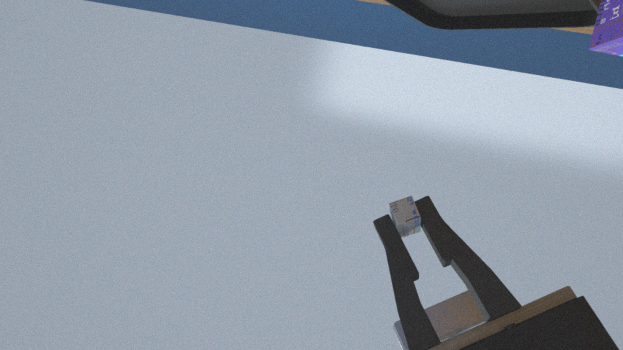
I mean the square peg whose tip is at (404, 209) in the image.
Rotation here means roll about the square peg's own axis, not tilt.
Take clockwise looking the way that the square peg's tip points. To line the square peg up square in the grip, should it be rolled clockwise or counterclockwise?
clockwise

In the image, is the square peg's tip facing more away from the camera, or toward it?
toward
